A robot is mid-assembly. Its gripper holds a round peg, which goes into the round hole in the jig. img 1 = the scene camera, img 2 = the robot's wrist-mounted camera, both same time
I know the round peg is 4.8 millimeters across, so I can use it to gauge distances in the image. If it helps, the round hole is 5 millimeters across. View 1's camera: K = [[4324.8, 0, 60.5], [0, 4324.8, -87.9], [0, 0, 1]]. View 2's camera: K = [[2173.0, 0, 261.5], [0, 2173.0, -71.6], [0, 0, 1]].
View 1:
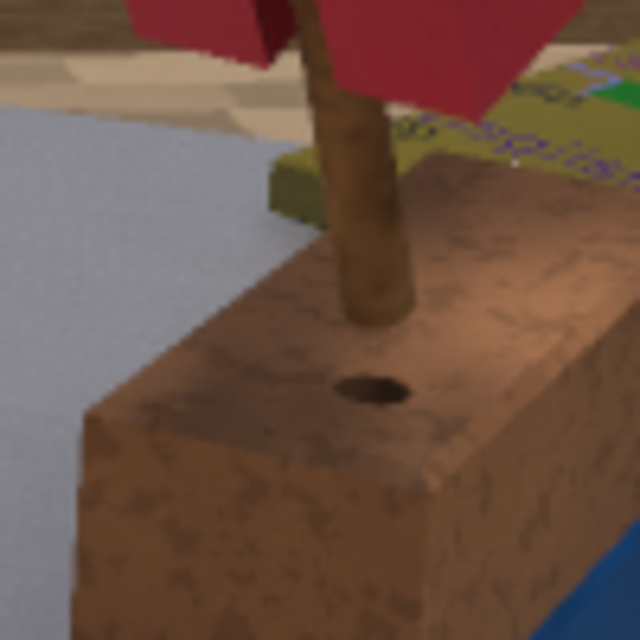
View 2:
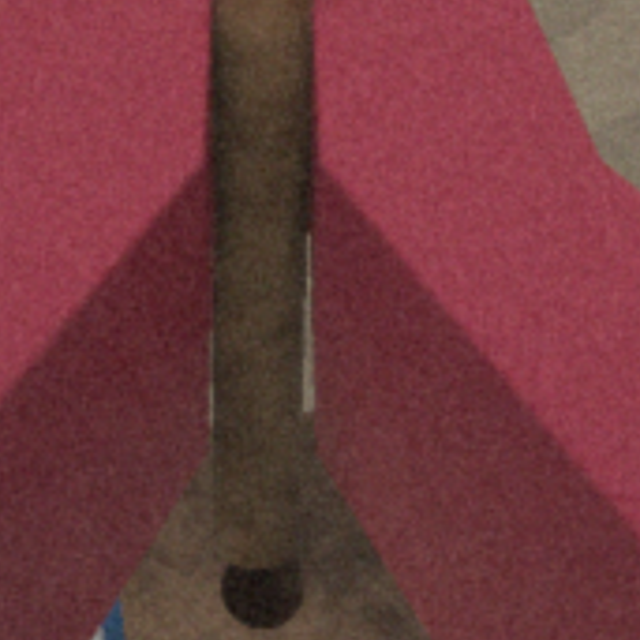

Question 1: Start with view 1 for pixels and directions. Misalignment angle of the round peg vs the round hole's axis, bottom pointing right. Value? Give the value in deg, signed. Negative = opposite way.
10.6
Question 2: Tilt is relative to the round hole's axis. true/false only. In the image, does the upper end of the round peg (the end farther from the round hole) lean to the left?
true
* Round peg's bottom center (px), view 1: (380, 310)
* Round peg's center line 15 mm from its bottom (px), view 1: (350, 119)
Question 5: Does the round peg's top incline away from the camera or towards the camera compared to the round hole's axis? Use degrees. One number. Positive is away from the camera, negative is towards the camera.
-18.2
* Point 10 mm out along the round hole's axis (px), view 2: (263, 520)
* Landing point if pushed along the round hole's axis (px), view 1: (373, 394)
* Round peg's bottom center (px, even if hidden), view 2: (256, 541)
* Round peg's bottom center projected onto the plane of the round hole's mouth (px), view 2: (256, 578)
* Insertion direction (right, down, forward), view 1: [-0.05, 0.96, 0.27]
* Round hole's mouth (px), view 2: (263, 587)
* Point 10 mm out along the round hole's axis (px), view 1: (384, 242)
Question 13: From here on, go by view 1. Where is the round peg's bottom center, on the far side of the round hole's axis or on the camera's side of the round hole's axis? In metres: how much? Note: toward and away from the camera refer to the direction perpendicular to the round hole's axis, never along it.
Camera's side, 0.0006 m
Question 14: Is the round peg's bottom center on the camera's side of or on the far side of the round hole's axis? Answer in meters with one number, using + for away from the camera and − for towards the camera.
-0.0006
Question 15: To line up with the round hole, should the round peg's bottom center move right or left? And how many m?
Left, 0.0001 m
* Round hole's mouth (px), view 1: (372, 390)
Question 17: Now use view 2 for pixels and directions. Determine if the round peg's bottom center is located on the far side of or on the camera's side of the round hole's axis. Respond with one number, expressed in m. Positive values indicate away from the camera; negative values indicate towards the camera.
0.0005
